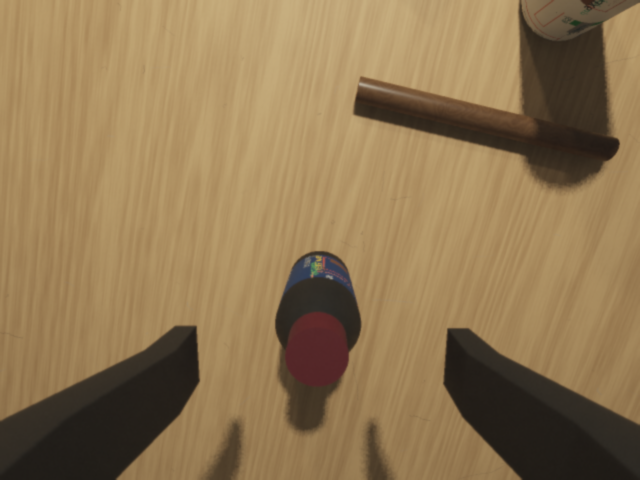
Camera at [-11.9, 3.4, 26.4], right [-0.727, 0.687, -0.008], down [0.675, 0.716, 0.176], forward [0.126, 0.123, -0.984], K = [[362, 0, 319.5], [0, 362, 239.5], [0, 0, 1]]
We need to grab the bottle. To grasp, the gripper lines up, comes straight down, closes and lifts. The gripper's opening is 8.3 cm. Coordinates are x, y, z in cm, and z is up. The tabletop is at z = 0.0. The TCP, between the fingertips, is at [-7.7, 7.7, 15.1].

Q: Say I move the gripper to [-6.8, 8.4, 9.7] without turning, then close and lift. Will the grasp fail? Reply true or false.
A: false
